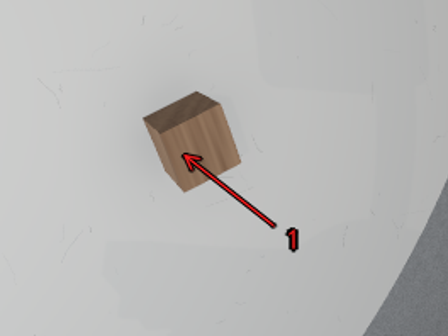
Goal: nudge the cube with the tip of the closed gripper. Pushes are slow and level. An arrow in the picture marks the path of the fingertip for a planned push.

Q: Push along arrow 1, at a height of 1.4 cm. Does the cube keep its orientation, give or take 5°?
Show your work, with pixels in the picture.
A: The push goes from (273, 225) to (185, 155).
In the picture, it goes mostly left.
The center of mass is at (191, 139).
The push's line passes below the center of mass.
Pushing left, below the center of mass, turns it clockwise.
Answer: No
